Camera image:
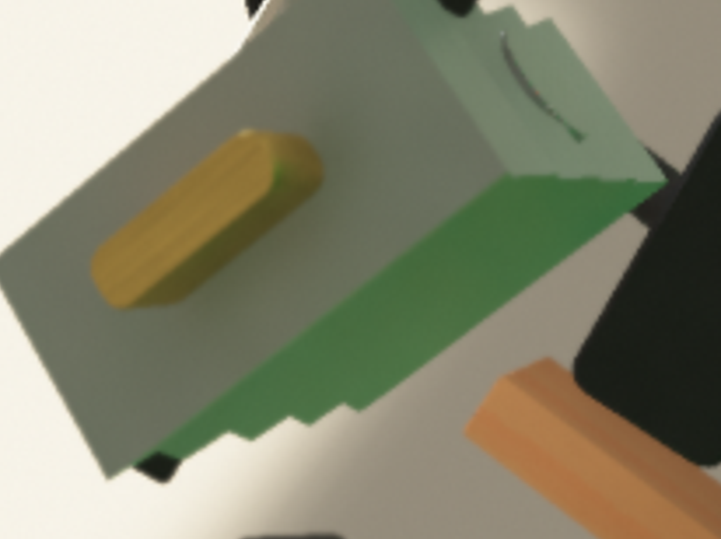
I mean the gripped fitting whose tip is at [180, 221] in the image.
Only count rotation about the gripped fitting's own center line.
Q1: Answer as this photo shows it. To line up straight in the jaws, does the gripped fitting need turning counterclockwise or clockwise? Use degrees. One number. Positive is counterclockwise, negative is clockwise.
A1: +19
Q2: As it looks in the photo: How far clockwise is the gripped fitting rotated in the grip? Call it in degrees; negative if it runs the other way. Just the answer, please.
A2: +19
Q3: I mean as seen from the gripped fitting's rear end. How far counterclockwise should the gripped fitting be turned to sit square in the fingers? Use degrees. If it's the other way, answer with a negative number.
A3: -19
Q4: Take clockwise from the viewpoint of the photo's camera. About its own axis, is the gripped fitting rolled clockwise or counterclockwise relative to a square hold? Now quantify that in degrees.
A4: 19 degrees clockwise
